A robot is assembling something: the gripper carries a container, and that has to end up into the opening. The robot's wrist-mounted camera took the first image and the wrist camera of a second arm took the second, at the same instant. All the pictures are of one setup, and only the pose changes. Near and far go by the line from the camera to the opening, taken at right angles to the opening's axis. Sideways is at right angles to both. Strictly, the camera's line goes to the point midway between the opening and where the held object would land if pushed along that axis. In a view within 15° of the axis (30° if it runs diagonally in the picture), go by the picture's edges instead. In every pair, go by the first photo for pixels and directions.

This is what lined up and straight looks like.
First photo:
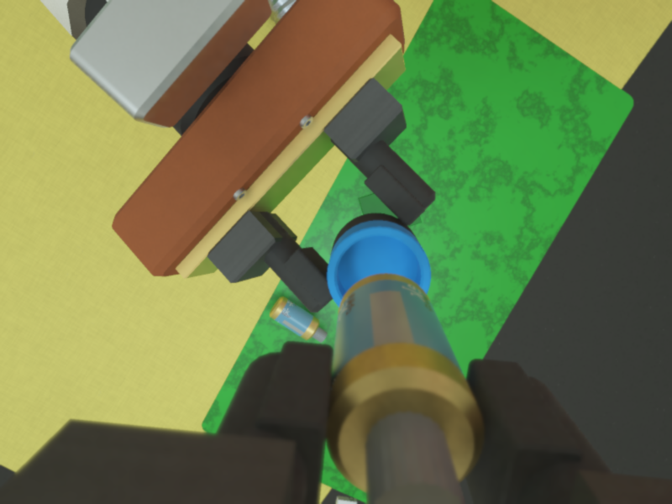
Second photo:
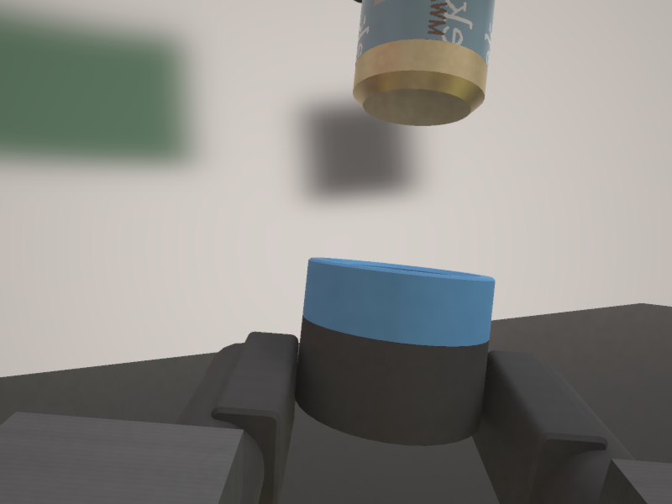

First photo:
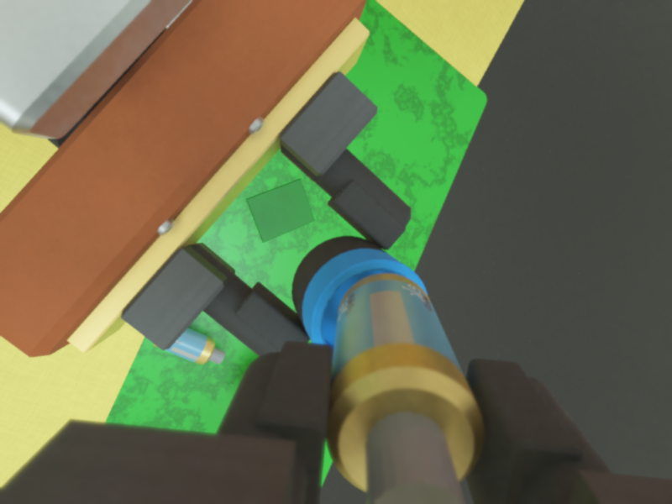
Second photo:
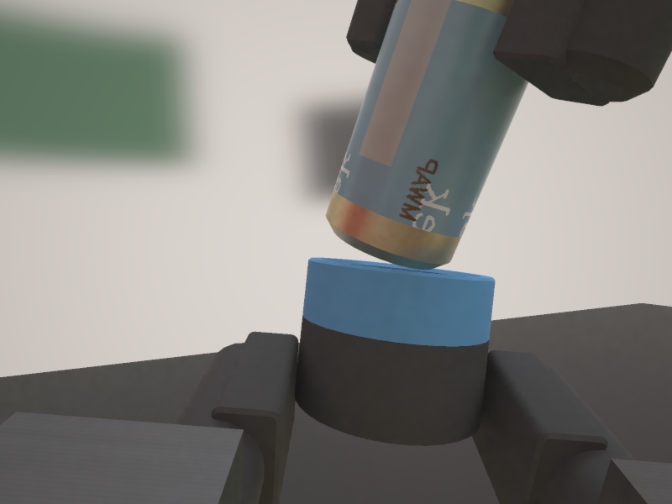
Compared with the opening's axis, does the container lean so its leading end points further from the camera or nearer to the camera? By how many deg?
Further, 14°
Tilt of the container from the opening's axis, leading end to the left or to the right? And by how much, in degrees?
Right, 14°
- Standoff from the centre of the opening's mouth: 3.4 mm

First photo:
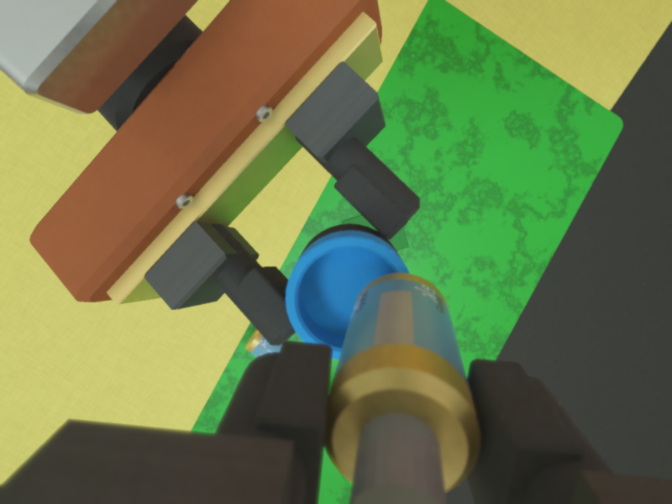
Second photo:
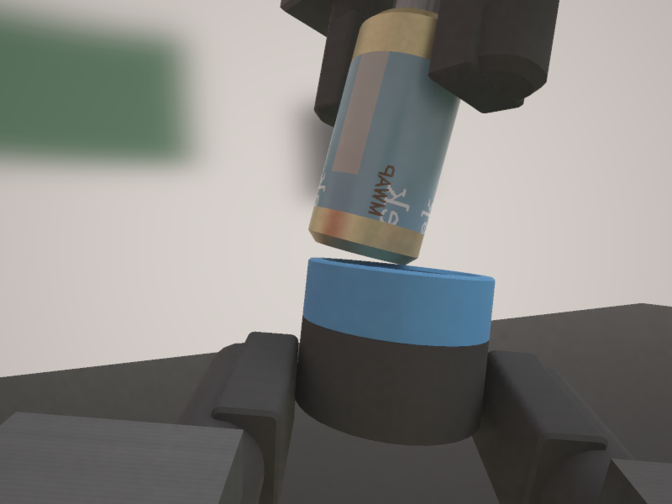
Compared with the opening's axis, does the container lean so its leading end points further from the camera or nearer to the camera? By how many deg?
Nearer, 3°
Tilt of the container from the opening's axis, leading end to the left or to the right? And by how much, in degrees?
Right, 8°
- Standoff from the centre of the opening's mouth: 1.6 mm

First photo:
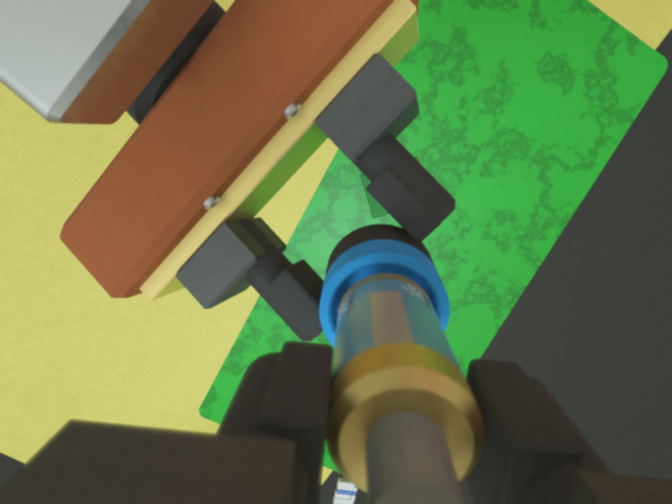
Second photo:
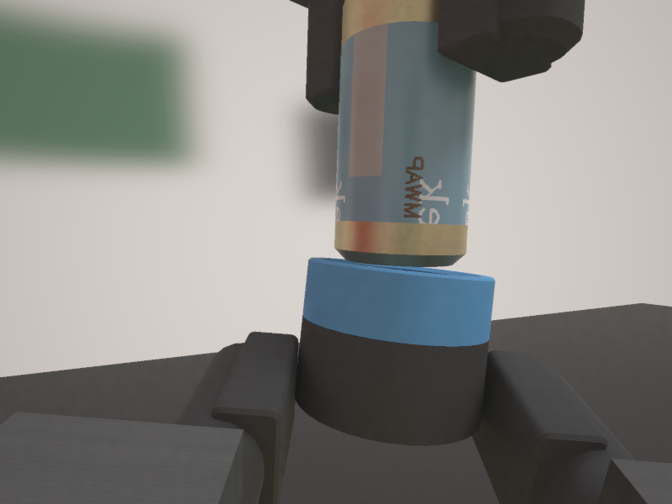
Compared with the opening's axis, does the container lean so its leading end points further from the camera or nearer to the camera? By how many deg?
Further, 5°
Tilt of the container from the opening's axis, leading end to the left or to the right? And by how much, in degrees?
Left, 1°
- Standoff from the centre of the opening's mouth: 1.0 mm

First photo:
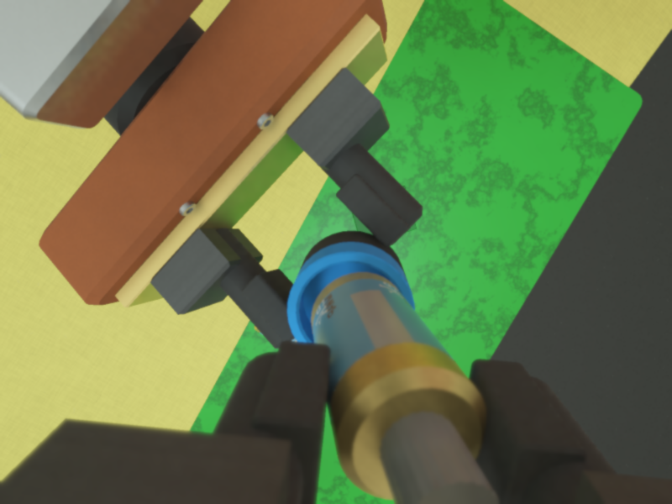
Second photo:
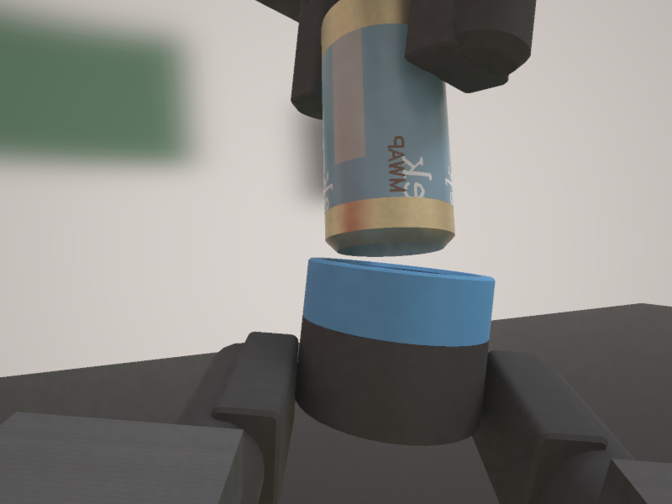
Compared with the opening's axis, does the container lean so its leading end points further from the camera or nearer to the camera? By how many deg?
Nearer, 1°
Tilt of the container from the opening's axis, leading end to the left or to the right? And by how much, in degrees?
Left, 11°
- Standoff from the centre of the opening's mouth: 2.7 mm
